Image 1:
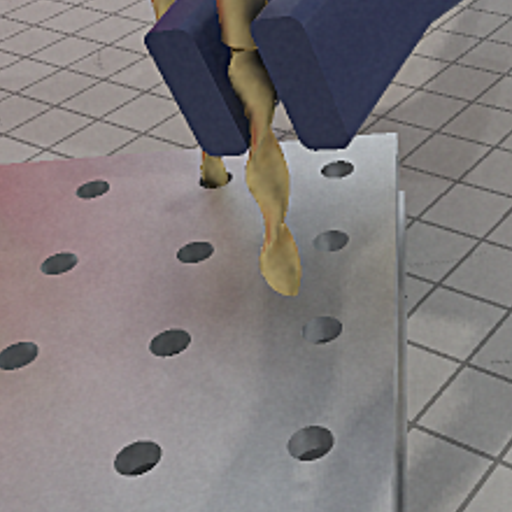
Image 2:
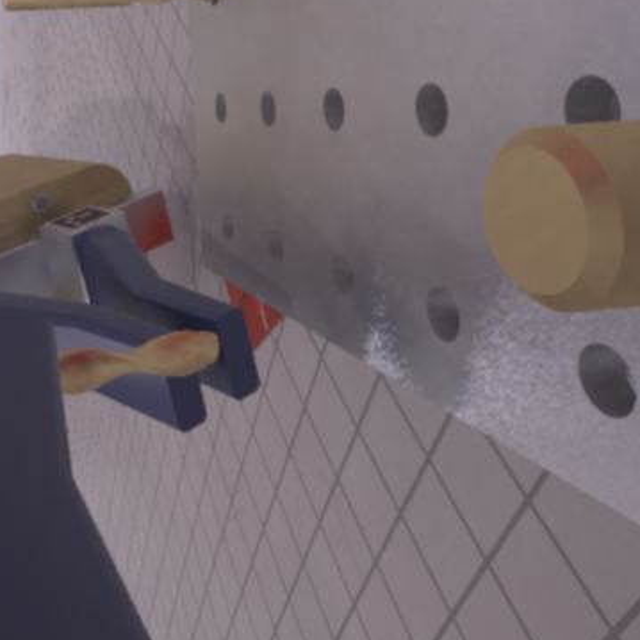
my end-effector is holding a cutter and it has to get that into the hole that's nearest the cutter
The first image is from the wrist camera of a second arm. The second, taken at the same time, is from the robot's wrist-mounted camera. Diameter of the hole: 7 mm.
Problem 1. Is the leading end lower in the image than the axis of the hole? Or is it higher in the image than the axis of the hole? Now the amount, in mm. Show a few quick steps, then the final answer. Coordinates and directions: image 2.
Leading end at (214, 347), hole at (442, 313)
Gap along the axis ≈ 30.0 mm
Pushed straight in, it lands at (442, 326)
Its miss has a component of 12.2 px toward the bottom of the picture
Scale that way ≈ 8.32 px/mm
Offset = 12.2 / 8.32 = 1.5 mm
=> lower, 1.5 mm
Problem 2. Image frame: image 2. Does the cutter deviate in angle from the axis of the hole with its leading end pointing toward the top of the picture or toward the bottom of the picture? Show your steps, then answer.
Leading end at (214, 347)
10 mm back along its center line: (134, 361)
If it were straight, that would be at (134, 355)
The difference has a component of 6.2 px toward the bottom of the picture
At about 8.66 px/mm, that's 6.2 / 8.66 = 0.7 mm
Its tail end leans asin(0.7 / 10) = 4° that way, so its leading end points toward the top of the picture
=> up
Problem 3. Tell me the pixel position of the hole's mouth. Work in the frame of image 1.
(310, 443)
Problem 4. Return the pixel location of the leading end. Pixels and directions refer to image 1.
(283, 287)
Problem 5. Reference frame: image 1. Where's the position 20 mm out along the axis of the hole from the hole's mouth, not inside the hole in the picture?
(285, 344)
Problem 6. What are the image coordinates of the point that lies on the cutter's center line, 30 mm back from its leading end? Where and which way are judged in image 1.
(252, 74)
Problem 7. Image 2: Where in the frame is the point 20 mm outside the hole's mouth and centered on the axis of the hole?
(291, 327)
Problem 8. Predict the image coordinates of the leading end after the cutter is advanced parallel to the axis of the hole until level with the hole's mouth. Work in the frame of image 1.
(321, 442)
